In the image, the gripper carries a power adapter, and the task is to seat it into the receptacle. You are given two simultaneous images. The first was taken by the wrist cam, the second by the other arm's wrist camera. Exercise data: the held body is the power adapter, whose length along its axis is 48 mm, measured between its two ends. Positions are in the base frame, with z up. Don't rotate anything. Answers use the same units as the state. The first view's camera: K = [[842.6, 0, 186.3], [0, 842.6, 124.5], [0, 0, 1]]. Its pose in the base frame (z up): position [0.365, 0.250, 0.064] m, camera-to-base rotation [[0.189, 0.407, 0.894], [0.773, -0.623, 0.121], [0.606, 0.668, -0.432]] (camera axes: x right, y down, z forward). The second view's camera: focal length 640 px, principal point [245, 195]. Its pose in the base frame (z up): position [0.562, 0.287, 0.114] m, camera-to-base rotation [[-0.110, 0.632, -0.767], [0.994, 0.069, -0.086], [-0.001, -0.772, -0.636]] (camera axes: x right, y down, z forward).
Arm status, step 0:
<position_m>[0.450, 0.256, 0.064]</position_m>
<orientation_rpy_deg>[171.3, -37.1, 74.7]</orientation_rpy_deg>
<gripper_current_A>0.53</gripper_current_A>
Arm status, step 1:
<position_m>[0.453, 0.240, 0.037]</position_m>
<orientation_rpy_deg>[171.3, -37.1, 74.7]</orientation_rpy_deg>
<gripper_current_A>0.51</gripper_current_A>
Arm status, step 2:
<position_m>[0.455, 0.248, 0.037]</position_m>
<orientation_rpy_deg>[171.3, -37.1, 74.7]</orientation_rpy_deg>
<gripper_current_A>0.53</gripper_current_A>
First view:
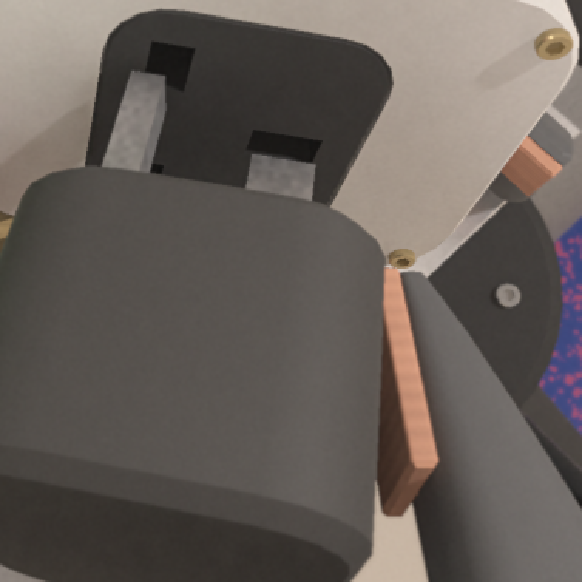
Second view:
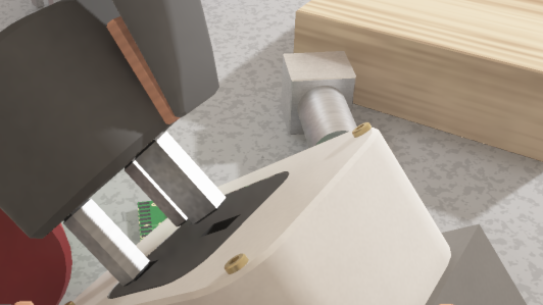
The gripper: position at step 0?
[0.450, 0.256, 0.064]
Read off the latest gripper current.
0.53 A
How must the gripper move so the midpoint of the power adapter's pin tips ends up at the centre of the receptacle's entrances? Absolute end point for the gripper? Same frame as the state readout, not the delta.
[0.455, 0.250, 0.035]
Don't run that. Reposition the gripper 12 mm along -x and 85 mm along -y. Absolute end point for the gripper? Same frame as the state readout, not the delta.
[0.443, 0.163, 0.037]
